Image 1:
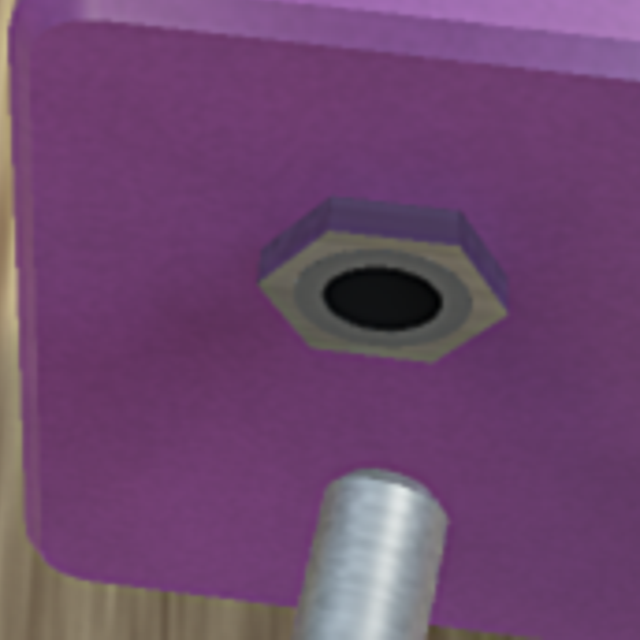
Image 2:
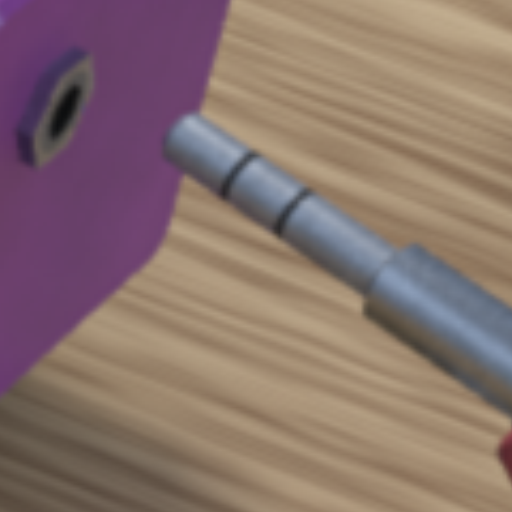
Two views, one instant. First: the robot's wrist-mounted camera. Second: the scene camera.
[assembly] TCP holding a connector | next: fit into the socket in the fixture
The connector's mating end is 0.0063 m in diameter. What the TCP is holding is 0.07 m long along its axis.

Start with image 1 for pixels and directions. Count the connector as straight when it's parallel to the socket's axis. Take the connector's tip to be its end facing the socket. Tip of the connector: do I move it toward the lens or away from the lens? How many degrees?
Away from the lens, 4.6°

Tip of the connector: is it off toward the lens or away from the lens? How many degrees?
Toward the lens, 4.6°

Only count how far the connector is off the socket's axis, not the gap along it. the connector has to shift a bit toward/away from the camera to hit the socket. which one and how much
away, 3.2 mm
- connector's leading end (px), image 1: (389, 489)
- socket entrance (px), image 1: (382, 299)
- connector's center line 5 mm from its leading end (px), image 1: (369, 586)
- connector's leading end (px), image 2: (175, 132)
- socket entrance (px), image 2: (64, 111)
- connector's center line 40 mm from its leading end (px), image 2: (466, 332)
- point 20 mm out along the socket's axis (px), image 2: (222, 184)
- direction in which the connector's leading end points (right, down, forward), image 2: [-0.68, -0.57, 0.46]
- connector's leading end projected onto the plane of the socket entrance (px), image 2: (72, 85)
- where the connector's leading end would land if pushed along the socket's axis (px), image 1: (399, 268)
